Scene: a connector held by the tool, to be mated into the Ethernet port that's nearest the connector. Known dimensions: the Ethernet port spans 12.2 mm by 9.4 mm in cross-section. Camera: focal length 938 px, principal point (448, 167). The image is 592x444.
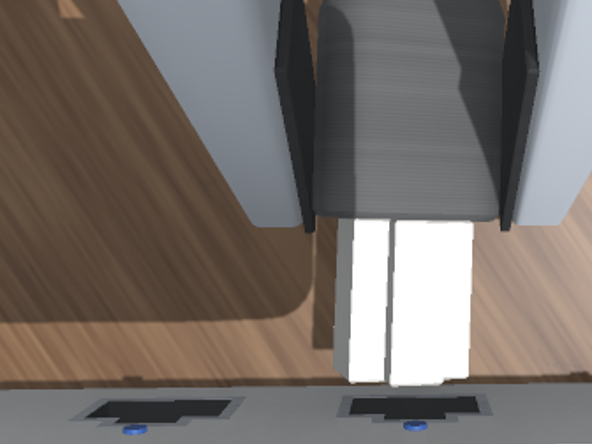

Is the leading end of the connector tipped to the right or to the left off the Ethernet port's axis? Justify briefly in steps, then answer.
Leading end at (399, 374)
30 mm back along its center line: (410, 63)
If it were straight, that would be at (399, 63)
The difference has a component of 11.2 px to the right
At about 10.32 px/mm, that's 11.2 / 10.32 = 1.1 mm
Its rear end leans asin(1.1 / 30) = 2° that way, so its leading end points to the left
Answer: left

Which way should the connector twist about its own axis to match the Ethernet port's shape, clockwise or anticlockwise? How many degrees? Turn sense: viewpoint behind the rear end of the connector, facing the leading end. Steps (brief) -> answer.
Across its leading end, its midline runs from (340, 376) to (456, 372)
Matched to the Ethernet port, that would run from (339, 372) to (459, 375)
So it's rolled about 17° anticlockwise
Answer: clockwise, 17°

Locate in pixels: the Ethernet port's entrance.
(414, 405)

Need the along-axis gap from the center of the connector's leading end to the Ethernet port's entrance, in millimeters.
3.0 mm

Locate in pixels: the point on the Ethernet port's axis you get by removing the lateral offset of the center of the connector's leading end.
(414, 374)

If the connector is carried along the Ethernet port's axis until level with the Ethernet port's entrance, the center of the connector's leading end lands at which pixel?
(399, 405)

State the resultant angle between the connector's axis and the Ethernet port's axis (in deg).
2°
